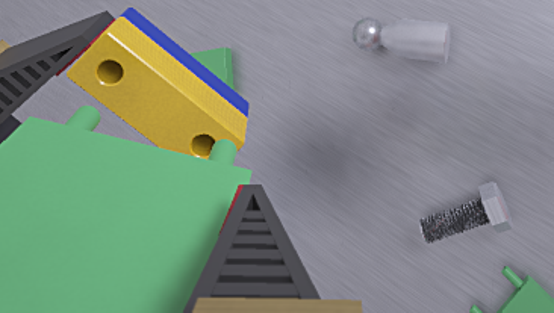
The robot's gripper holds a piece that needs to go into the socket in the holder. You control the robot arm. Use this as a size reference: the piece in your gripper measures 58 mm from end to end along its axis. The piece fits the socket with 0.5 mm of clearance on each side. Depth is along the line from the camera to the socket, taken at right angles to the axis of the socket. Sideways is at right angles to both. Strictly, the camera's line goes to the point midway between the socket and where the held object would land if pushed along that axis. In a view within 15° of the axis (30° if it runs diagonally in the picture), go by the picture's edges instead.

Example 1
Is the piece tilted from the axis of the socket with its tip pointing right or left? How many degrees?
4 deg right

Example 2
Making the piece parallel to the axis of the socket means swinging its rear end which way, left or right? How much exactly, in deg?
4 deg right

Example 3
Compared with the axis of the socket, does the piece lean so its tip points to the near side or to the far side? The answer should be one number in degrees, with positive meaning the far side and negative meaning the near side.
-5

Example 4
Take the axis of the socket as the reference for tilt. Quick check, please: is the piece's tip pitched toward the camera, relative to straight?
Yes

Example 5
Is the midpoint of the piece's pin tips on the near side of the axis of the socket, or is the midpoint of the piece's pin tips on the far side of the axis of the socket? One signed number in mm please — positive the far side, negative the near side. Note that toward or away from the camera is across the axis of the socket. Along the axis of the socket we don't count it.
-5.5

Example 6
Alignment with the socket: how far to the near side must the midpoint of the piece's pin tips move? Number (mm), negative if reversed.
-5.5

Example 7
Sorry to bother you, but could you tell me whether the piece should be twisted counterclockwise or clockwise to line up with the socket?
Clockwise

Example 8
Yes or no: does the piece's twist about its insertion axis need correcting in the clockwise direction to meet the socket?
Yes

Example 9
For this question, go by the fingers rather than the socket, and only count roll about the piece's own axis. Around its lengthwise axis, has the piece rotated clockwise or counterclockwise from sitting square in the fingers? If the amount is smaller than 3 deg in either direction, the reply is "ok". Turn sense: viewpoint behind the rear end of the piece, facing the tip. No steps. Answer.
clockwise
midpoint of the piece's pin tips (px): [157, 132]
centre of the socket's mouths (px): [157, 110]
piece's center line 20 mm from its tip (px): [124, 189]
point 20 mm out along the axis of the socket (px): [137, 151]
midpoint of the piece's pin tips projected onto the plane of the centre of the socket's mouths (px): [173, 95]
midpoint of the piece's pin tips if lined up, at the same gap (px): [138, 148]
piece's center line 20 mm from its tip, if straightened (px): [134, 184]
